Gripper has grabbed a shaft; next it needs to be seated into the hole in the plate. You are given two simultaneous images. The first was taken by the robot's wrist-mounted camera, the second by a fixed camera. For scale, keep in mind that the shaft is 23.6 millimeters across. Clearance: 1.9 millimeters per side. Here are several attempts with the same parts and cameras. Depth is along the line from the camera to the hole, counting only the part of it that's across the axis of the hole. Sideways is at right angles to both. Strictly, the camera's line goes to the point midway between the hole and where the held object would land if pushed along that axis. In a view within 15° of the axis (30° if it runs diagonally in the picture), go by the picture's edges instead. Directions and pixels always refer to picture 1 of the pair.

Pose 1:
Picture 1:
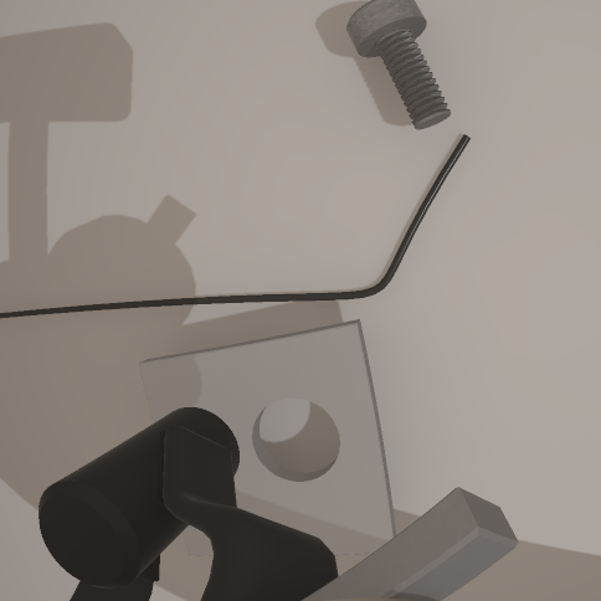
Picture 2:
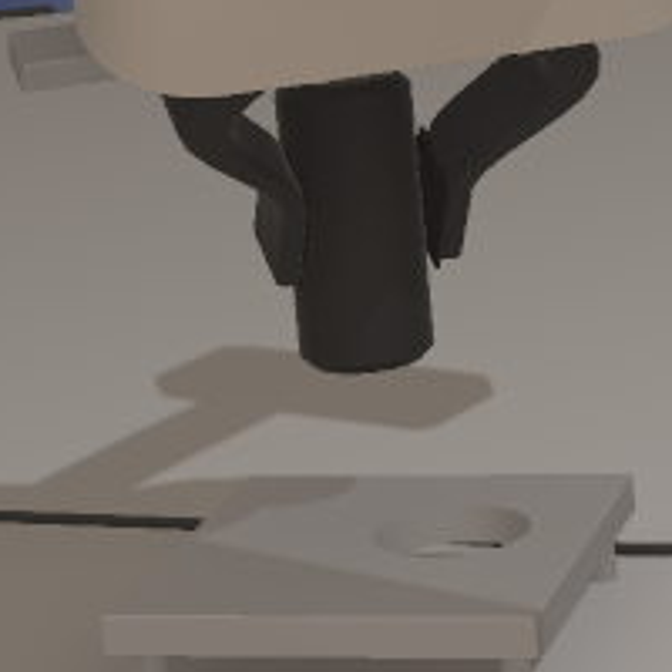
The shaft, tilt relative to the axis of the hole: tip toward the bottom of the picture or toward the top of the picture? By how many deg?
0 degrees
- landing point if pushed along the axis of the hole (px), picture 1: (239,413)
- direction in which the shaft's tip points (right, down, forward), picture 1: [0.46, -0.06, 0.88]

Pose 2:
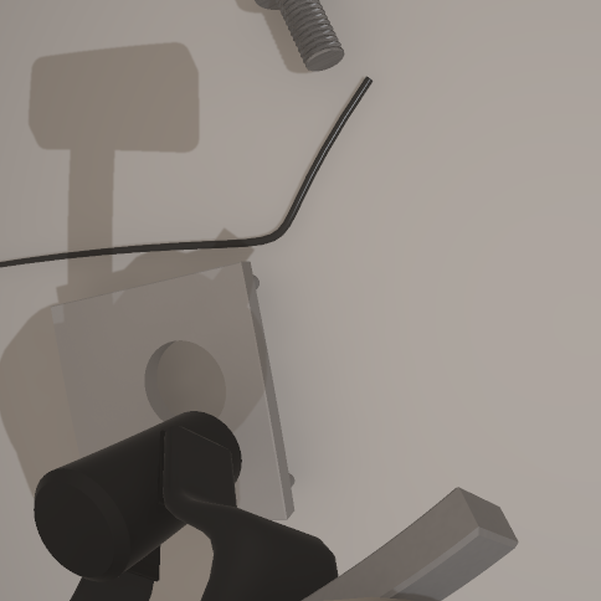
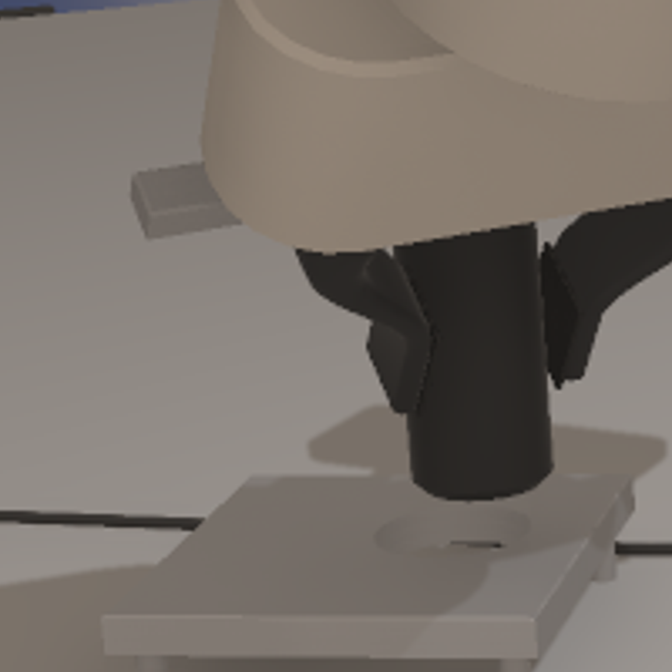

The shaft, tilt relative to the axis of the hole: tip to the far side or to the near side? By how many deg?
1 degree to the far side
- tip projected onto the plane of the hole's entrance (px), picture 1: (226,437)
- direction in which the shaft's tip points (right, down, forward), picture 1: [0.51, 0.01, 0.86]

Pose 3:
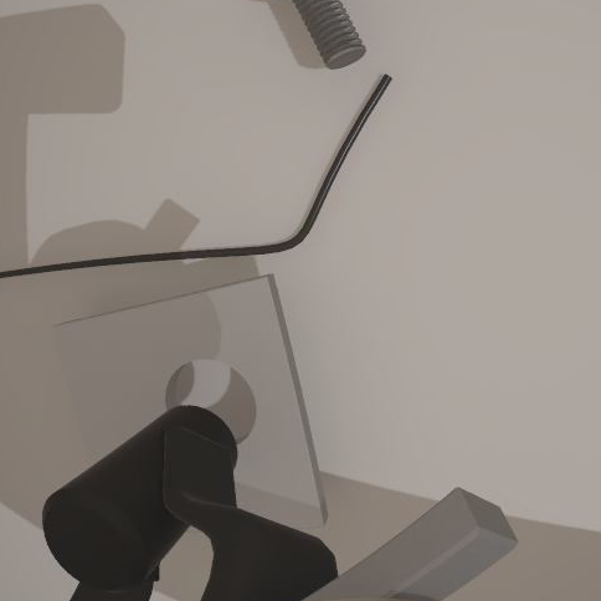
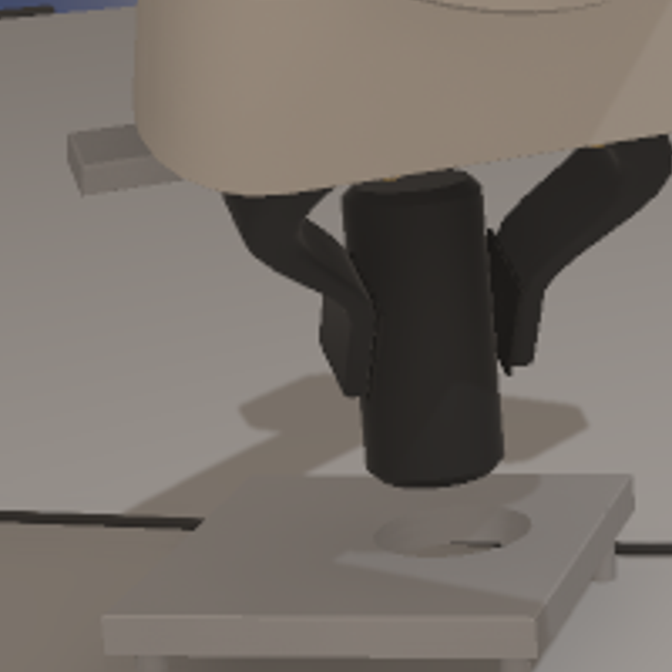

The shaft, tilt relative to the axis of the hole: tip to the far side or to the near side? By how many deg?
0 degrees
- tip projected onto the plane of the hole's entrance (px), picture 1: (214,426)
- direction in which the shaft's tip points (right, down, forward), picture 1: [0.42, -0.09, 0.90]

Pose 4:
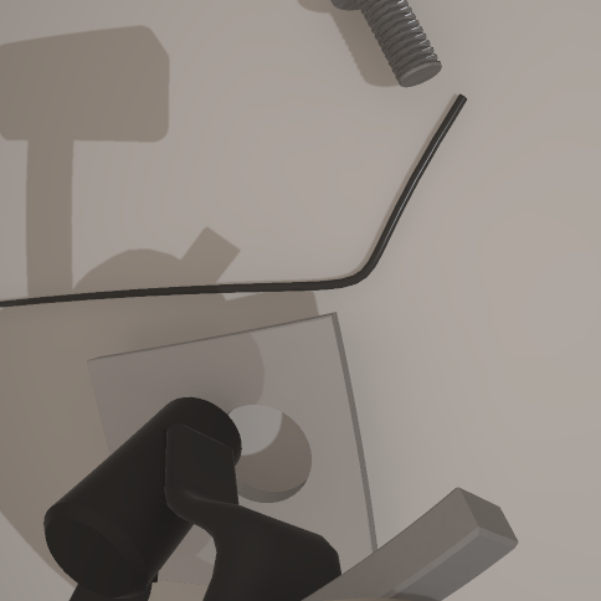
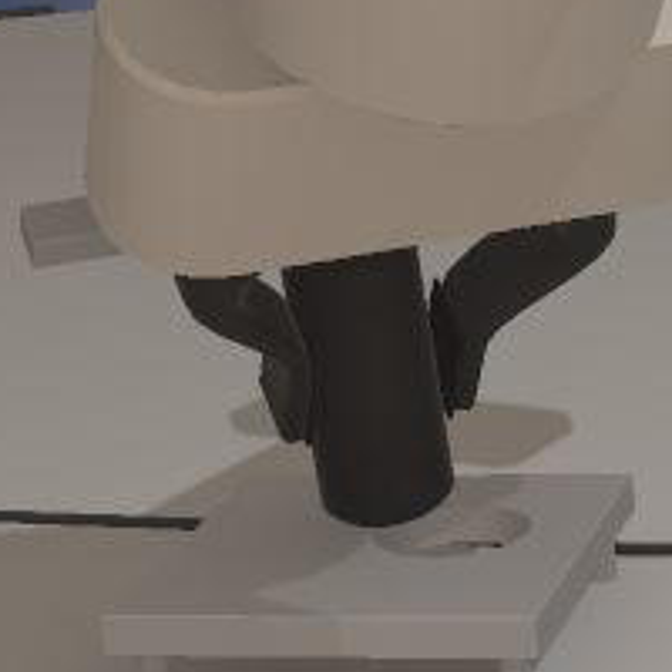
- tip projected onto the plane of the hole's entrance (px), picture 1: (206,431)
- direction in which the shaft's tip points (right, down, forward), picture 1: [0.45, -0.21, 0.87]

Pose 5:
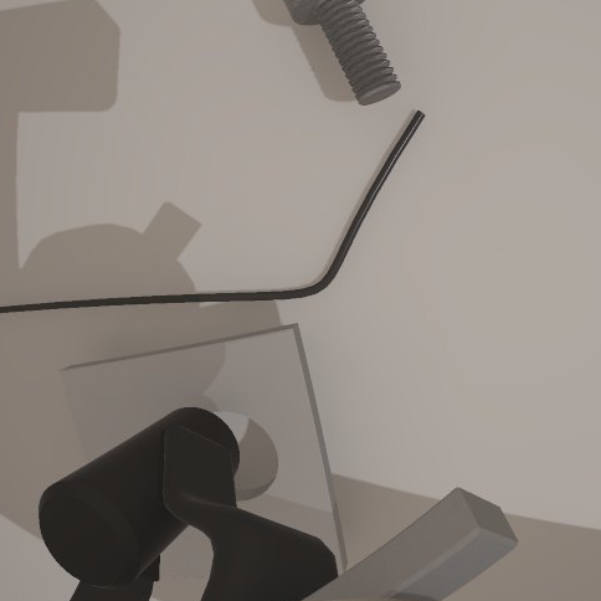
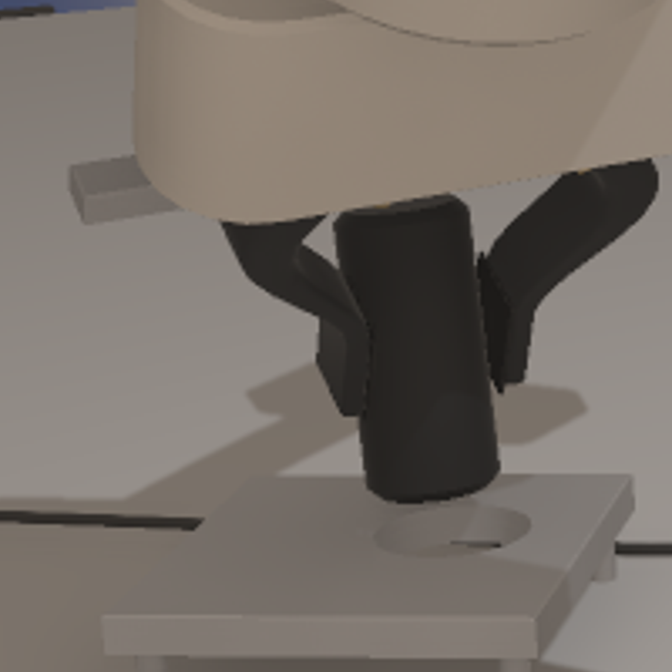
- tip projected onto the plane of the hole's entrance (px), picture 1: (207,438)
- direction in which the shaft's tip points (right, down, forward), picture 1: [0.46, -0.06, 0.88]
